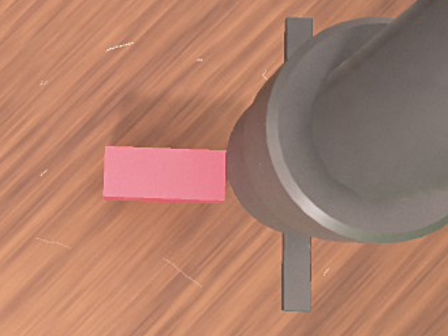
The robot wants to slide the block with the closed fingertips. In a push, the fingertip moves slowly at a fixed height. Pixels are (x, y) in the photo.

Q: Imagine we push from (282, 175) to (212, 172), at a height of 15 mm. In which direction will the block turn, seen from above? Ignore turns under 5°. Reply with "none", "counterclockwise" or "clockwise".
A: none
